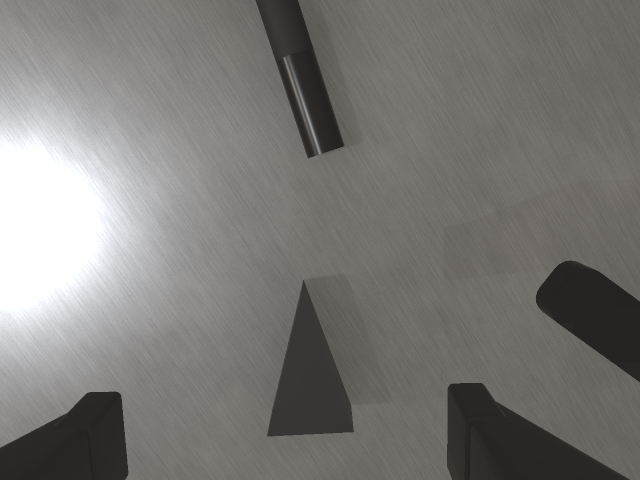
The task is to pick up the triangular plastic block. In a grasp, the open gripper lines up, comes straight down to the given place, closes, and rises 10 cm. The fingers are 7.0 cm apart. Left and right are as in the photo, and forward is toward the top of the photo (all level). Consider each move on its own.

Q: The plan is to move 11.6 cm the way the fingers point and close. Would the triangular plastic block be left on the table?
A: No

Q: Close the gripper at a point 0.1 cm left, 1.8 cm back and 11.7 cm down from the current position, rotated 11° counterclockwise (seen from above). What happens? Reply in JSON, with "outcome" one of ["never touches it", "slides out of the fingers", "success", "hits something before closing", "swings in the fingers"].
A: {"outcome": "success"}

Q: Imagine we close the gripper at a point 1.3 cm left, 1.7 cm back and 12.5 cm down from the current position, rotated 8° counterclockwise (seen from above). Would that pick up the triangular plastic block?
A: Yes

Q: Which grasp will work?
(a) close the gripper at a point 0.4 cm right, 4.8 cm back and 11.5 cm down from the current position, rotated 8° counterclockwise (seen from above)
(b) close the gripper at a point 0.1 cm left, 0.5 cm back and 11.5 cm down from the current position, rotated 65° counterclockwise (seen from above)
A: (a)

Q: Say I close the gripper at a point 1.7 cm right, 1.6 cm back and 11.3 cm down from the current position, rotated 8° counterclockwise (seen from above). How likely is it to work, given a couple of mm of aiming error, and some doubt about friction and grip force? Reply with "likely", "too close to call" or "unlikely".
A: likely

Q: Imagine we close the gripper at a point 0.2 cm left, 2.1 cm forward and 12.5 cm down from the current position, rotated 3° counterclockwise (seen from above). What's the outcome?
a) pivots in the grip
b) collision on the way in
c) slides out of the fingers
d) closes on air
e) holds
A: d

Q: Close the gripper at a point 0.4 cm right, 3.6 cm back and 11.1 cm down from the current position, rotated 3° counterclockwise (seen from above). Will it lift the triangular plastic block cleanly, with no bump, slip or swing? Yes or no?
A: Yes
